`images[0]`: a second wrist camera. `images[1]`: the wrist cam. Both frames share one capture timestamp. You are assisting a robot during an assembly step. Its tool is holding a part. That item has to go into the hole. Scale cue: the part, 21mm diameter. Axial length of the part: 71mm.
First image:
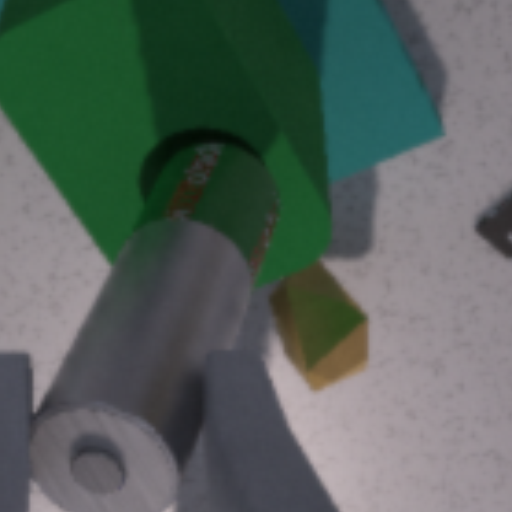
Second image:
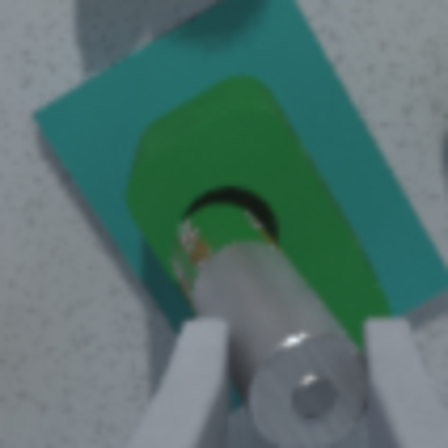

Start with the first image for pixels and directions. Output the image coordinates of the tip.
(219,198)
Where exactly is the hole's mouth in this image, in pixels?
(204,183)
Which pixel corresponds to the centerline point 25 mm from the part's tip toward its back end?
(183,279)
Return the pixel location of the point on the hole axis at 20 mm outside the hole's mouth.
(200,253)
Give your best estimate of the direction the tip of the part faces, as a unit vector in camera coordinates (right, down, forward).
[0.28, -0.51, 0.81]
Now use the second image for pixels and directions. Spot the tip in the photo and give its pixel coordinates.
(218,249)
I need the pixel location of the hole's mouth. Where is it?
(229,235)
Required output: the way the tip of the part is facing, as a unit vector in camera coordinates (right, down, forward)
[-0.27, -0.31, 0.91]
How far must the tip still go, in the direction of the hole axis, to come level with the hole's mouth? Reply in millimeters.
6.3 mm
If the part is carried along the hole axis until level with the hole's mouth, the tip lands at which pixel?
(217,241)
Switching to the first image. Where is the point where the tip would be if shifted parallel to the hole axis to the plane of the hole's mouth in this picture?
(220,177)
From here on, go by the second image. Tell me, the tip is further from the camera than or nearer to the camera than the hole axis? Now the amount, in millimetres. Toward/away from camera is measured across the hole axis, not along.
Further, 1.3 mm
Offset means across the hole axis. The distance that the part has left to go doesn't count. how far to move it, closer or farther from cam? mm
closer, 1.3 mm
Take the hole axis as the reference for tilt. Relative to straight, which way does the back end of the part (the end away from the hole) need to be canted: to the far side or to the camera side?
Camera side
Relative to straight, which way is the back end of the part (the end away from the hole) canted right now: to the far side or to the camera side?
Far side
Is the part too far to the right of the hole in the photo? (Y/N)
N
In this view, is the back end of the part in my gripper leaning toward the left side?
No
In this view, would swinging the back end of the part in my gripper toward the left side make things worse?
No
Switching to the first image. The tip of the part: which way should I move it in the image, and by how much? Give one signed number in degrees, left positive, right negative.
12°
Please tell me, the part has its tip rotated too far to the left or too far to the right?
Too far to the right.
